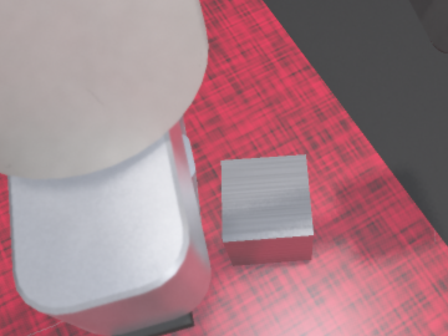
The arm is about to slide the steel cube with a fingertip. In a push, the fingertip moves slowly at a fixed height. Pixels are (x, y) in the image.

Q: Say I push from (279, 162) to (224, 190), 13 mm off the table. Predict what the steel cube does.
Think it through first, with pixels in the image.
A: In the image, it goes mostly left.
The center of mass is at (268, 212). Projected to the push's height, it's at (269, 217).
The push's line passes above the center of mass.
Pushing left, above the center of mass, turns it counterclockwise.
Answer: It slides, and turns counterclockwise by about 20° (seen from above).
